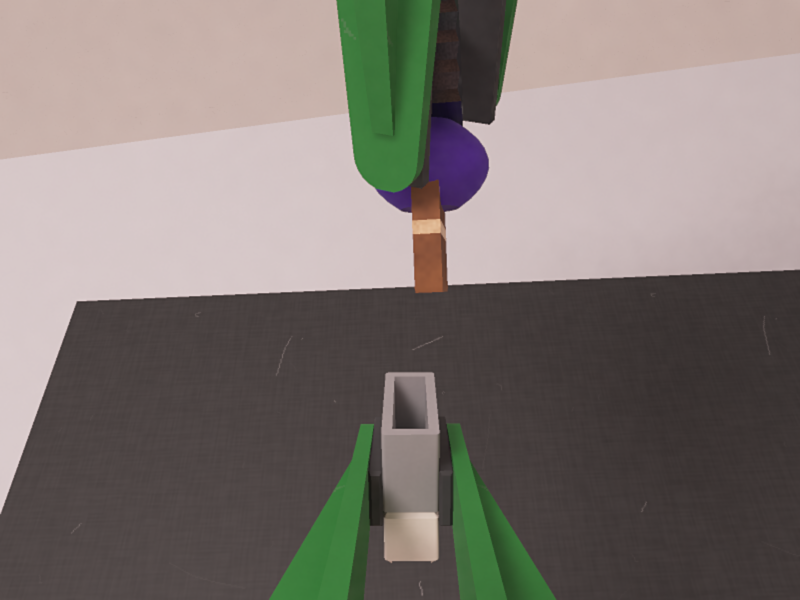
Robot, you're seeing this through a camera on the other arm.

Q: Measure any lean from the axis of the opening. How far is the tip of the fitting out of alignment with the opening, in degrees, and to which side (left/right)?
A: 2 degrees, right
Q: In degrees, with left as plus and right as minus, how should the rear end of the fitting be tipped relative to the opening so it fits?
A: -2°
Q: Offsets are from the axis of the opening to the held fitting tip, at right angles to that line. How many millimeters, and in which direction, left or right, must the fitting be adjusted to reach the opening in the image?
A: 3.6 mm, left
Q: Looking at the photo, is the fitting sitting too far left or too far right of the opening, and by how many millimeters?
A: Too far right, 3.6 mm
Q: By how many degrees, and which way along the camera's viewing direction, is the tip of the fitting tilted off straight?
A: 18° toward the camera
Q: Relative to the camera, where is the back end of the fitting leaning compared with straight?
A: Away from the camera
